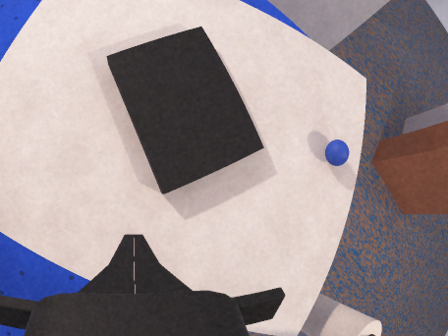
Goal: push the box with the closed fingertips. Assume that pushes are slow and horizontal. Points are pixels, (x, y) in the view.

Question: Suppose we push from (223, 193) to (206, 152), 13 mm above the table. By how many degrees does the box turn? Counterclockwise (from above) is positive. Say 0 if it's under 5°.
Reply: 0
